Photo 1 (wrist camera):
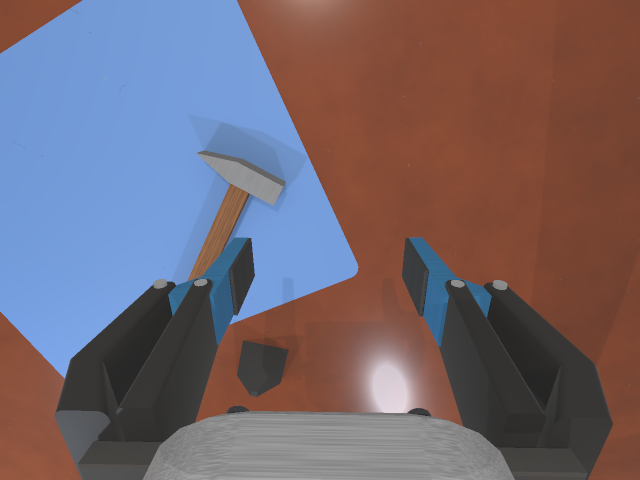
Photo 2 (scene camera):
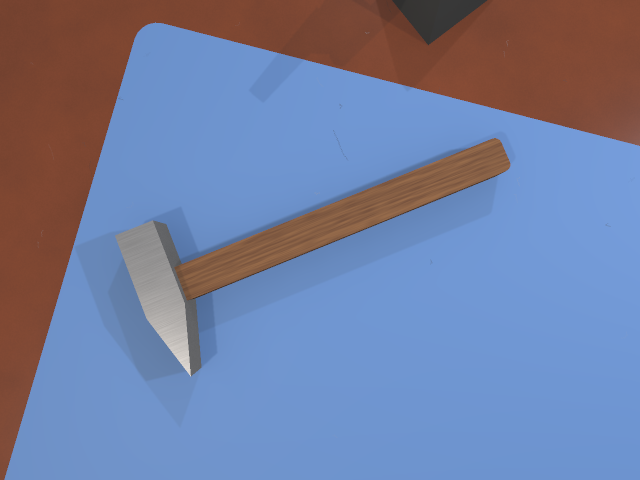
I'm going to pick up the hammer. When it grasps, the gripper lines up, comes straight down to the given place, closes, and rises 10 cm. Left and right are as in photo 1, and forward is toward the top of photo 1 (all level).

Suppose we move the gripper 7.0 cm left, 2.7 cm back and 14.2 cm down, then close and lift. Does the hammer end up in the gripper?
No

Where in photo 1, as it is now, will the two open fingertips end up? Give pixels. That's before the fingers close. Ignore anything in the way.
(214, 219) and (295, 219)

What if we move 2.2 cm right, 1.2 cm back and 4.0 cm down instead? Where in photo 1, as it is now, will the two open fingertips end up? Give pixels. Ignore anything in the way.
(300, 248) and (422, 248)

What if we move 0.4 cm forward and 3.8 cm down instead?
(265, 226) and (390, 226)

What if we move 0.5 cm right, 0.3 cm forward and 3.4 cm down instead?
(272, 229) and (399, 229)

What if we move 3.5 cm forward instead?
(247, 192) and (410, 192)

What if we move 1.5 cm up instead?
(246, 270) and (410, 271)

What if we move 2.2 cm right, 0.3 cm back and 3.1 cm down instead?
(299, 240) and (427, 240)

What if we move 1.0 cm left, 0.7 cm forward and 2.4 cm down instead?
(243, 229) and (378, 229)

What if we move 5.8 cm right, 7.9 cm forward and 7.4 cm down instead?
(357, 98) and (481, 97)
